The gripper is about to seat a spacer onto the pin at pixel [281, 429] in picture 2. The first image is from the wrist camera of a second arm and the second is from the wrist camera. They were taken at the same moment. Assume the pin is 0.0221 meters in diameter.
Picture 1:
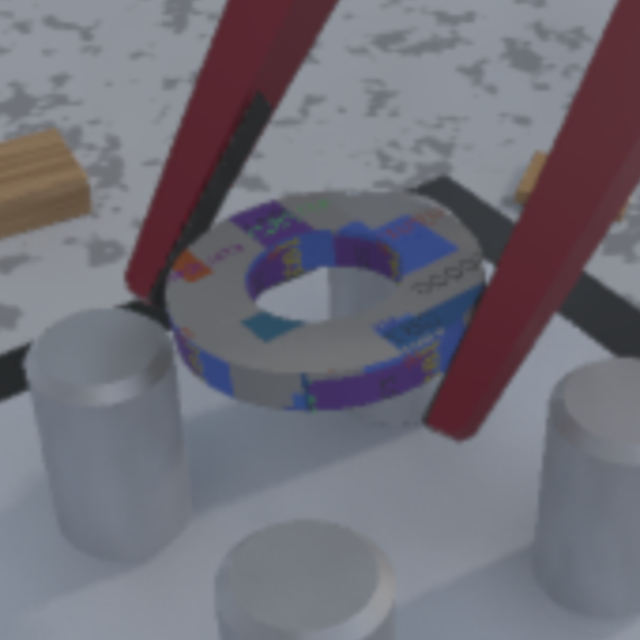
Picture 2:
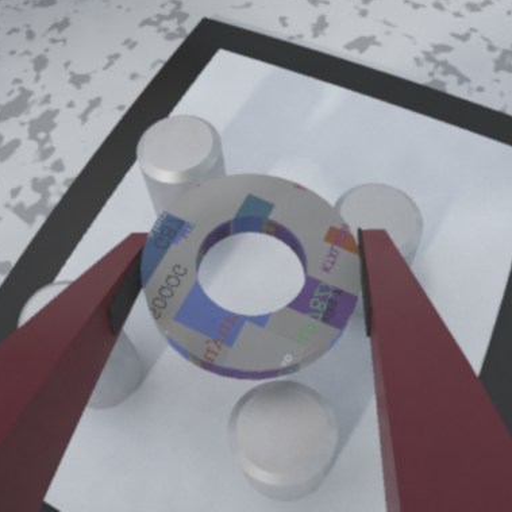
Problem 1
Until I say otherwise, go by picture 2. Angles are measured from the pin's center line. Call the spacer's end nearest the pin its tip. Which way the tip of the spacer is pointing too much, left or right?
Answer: It points too much to the left.
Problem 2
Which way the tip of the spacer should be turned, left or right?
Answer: It should be turned to the right.
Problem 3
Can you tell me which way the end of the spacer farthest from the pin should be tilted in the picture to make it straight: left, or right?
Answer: Left
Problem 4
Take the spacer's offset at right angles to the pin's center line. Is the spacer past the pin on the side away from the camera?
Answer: Yes
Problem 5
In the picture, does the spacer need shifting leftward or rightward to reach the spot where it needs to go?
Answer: It needs shifting rightward.
